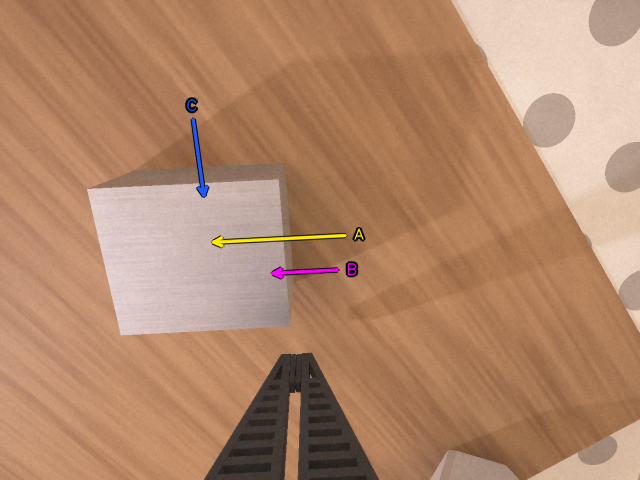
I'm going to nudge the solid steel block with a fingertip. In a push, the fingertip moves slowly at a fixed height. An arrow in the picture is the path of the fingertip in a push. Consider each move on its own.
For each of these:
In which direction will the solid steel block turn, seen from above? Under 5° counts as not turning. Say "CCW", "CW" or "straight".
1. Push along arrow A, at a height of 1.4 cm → straight
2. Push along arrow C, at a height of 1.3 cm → straight
